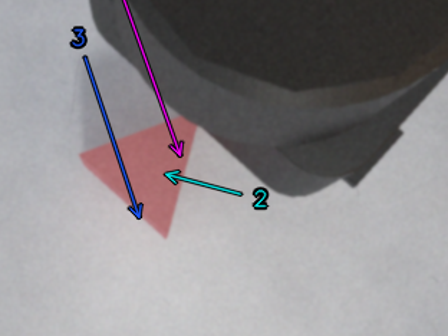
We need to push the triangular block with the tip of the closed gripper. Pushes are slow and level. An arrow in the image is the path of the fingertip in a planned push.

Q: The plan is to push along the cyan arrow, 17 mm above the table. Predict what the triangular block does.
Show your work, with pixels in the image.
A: The push goes from (240, 194) to (166, 174).
In the image, it goes mostly left.
The center of mass is at (149, 171).
The push's line passes through the center of mass.
Pushing left, through the center of mass, slides it with almost no turn.
Answer: It slides along with almost no turn.
